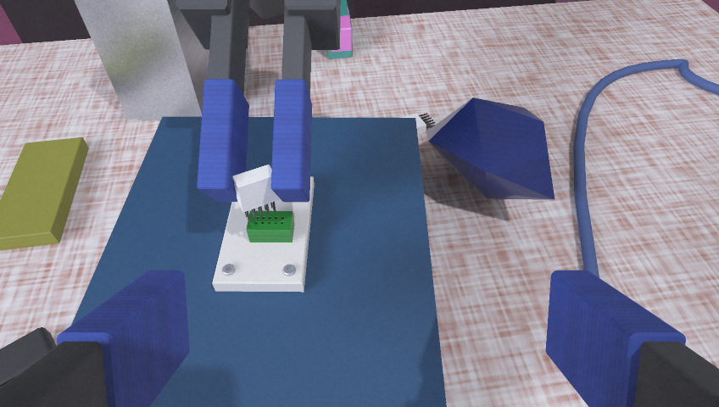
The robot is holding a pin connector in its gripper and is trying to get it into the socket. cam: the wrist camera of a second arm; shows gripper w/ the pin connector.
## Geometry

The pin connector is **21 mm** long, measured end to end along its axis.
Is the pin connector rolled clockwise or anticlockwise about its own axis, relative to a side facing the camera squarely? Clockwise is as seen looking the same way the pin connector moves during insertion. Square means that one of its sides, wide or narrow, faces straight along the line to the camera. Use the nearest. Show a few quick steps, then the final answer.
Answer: Across its lower end, its midline runs from (247, 219) to (274, 209)
Square to the camera, that would run from (246, 216) to (275, 211)
So it's rolled about 13° anticlockwise
Answer: Anticlockwise

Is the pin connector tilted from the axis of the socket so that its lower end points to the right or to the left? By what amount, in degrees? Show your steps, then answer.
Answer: Lower end at (260, 214)
20 mm back along its center line: (254, 176)
If it were straight, that would be at (252, 176)
The difference has a component of 2.0 px to the right
At about 2.94 px/mm, that's 2.0 / 2.94 = 0.7 mm
Its rear end leans asin(0.7 / 20) = 2° that way, so its lower end points to the left
Answer: Left, 2°

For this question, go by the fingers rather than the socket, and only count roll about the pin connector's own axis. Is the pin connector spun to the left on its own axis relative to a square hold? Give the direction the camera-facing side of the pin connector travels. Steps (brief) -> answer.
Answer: Across its lower end, its midline runs from (247, 219) to (274, 209)
Square in the fingers, that would run from (246, 213) to (275, 214)
So it's rolled about 29° to the right
Answer: No

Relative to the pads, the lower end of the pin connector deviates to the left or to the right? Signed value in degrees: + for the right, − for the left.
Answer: -2

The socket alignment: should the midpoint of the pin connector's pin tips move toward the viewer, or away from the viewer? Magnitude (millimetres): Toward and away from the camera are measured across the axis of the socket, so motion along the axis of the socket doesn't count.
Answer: Away, 4.4 mm

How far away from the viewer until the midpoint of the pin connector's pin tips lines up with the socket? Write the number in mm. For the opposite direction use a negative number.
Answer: 4.4

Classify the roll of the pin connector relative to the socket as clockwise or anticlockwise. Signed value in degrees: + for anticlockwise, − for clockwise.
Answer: 29

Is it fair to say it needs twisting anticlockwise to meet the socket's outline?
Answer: No
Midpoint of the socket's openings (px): (269, 220)
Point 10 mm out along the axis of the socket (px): (266, 203)
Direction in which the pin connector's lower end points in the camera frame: [-0.04, 0.66, 0.75]
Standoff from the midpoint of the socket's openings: 9.7 mm
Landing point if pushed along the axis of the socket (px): (264, 230)
